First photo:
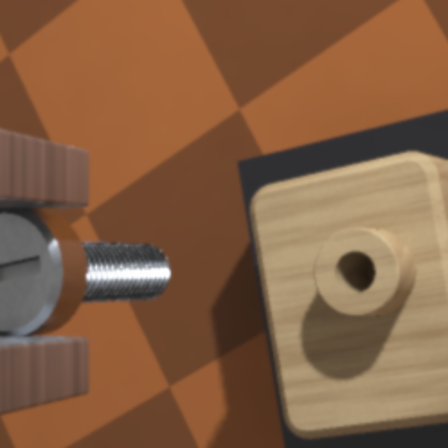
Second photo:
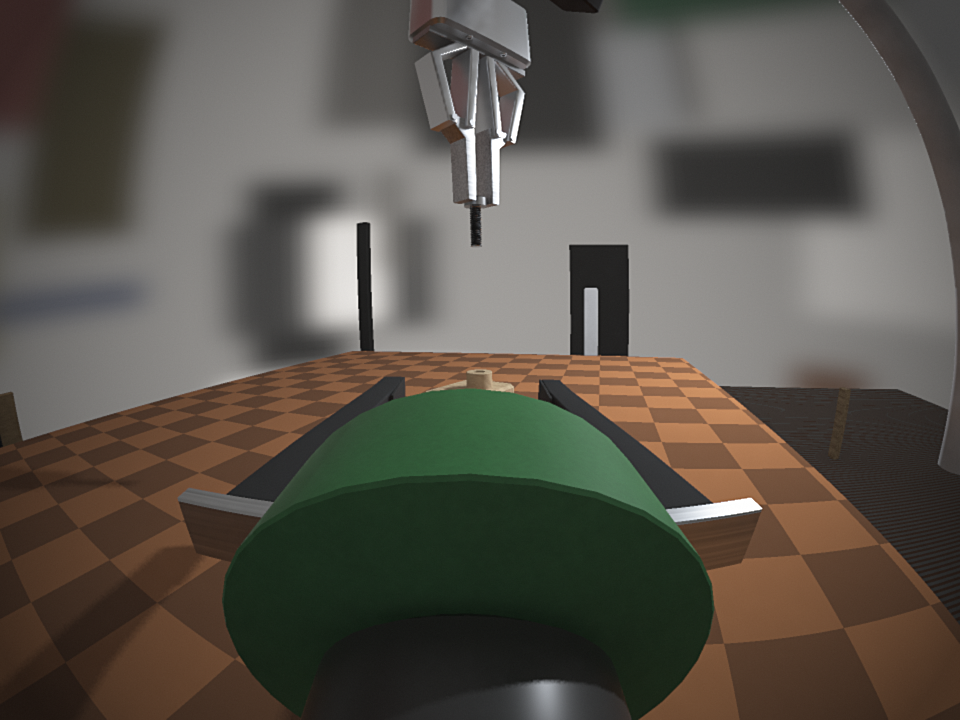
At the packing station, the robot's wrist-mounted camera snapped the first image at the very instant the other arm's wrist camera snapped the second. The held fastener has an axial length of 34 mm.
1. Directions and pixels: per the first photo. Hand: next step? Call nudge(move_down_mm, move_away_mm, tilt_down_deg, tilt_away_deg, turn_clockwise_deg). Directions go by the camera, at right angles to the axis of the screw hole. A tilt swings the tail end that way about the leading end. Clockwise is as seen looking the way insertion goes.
nudge(0.0, 0.0, 0, 0, 0)
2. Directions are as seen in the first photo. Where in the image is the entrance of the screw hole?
(355, 272)
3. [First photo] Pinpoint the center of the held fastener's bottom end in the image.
(146, 272)
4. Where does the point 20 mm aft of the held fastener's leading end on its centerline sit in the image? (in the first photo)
(68, 272)
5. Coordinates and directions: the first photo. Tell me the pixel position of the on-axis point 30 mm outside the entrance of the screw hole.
(296, 272)
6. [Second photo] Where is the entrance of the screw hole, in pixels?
(479, 371)
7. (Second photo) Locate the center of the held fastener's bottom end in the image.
(476, 246)
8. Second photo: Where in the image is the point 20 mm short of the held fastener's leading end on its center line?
(475, 217)
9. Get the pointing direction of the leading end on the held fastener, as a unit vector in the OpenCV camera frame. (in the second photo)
[0.02, 0.99, 0.16]
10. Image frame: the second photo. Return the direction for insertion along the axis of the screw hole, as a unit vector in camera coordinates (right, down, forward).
[0.02, 0.99, 0.16]
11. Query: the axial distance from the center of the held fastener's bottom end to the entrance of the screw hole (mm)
84
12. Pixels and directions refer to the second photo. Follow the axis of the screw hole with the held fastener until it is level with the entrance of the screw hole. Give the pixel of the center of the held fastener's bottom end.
(479, 371)
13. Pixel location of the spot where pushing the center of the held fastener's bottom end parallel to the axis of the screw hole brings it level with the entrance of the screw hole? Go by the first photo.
(355, 272)
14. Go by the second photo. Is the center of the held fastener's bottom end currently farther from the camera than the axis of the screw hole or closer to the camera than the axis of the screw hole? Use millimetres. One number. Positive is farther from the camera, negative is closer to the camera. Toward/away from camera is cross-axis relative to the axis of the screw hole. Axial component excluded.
0
